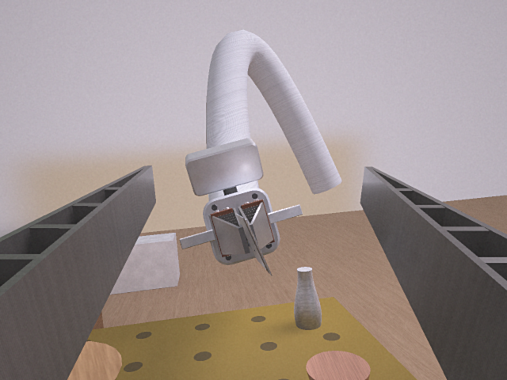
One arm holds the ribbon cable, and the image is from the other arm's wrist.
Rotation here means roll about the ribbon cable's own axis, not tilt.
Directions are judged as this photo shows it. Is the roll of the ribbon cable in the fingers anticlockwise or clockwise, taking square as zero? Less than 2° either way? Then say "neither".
anticlockwise

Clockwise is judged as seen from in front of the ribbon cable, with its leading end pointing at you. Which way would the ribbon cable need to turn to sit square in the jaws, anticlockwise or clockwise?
clockwise
